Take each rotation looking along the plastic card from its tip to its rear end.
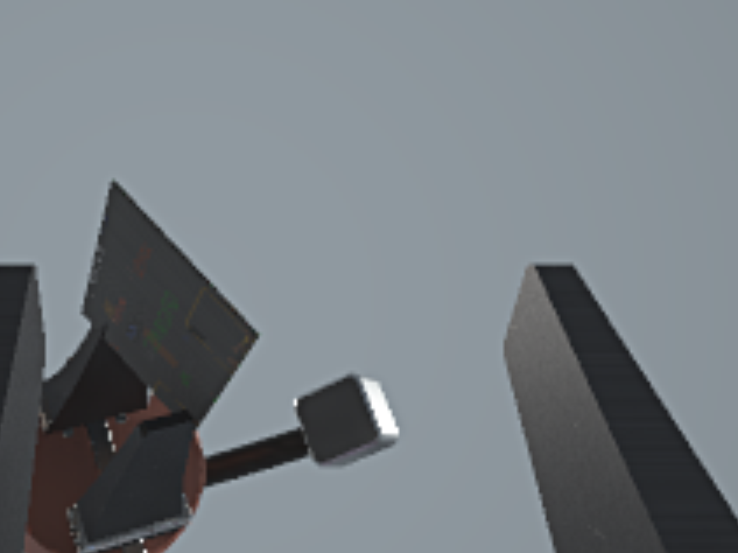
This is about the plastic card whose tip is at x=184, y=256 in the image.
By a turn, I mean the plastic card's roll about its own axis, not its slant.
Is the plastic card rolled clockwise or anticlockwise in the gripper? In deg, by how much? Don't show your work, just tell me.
25° anticlockwise
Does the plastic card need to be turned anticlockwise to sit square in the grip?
no
